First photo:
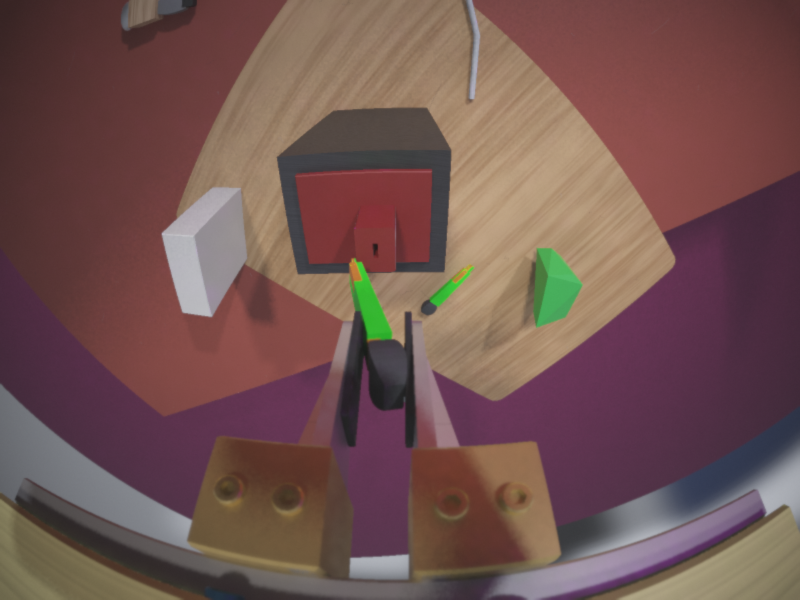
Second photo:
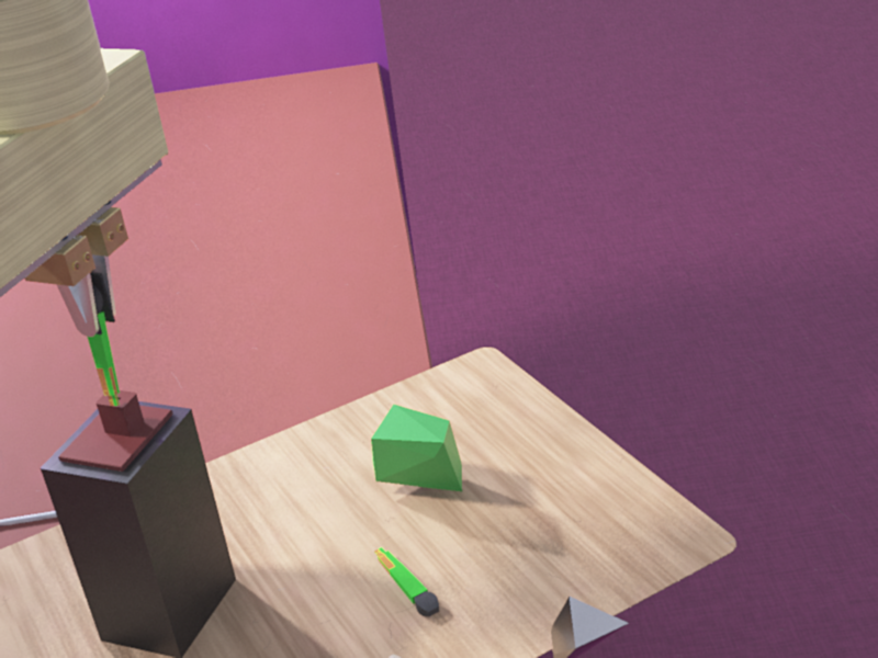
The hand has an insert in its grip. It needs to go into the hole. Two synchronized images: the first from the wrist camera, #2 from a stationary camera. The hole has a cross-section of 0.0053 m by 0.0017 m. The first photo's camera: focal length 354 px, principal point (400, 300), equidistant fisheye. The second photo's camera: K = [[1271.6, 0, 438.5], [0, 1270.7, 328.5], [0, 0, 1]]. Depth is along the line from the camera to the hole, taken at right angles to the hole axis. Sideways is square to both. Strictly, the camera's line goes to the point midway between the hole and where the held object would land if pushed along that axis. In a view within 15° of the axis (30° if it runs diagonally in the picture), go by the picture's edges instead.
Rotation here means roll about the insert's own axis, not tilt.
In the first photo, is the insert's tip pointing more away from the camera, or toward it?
away
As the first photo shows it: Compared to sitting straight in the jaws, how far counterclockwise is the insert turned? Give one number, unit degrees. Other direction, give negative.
-3.4
